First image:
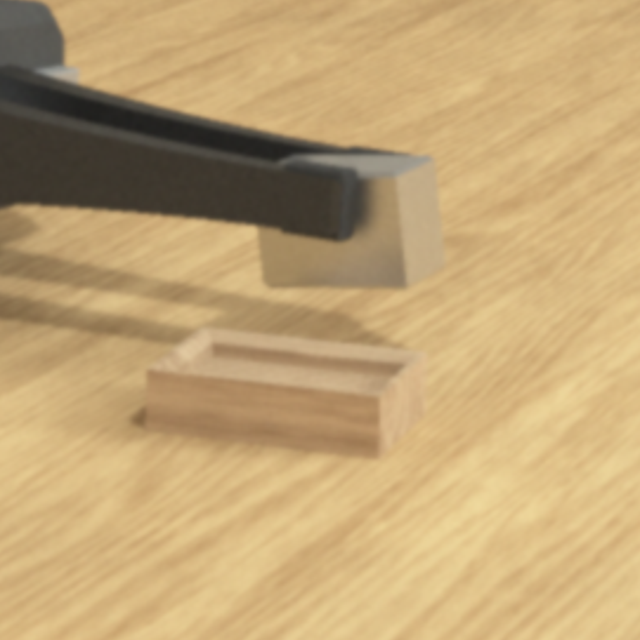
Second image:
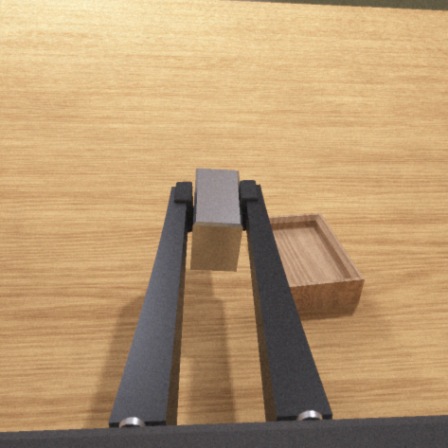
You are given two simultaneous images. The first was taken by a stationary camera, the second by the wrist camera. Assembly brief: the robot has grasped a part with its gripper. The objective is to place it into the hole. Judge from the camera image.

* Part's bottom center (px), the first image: (354, 279)
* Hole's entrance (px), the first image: (288, 360)
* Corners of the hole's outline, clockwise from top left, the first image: (168, 366), (212, 333), (406, 355), (369, 389)
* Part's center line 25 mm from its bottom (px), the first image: (342, 166)
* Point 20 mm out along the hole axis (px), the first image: (290, 266)
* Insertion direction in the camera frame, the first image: [-0.02, 0.97, 0.24]
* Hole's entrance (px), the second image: (306, 245)
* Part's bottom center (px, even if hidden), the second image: (213, 240)
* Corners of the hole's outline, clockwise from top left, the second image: (266, 220), (316, 217), (353, 274), (294, 280)
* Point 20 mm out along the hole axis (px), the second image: (313, 208)
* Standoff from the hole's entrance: 0.0064 m
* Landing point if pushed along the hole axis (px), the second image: (212, 253)
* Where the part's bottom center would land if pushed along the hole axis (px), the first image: (354, 308)
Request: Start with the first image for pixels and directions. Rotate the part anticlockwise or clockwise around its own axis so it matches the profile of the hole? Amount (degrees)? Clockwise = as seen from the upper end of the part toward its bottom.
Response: Anticlockwise, 10°
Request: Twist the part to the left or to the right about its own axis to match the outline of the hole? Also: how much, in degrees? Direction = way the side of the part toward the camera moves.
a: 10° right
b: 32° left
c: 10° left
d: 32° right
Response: a
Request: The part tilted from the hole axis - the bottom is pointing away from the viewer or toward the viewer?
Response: Toward
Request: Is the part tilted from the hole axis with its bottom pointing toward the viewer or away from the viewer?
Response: Toward
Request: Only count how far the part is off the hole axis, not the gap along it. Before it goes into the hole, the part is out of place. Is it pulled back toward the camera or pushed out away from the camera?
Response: Pushed out
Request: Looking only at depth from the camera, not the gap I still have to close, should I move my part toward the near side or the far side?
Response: Toward the near side.
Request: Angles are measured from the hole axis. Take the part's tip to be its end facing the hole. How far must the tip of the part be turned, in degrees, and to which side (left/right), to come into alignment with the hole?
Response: 7 degrees, left
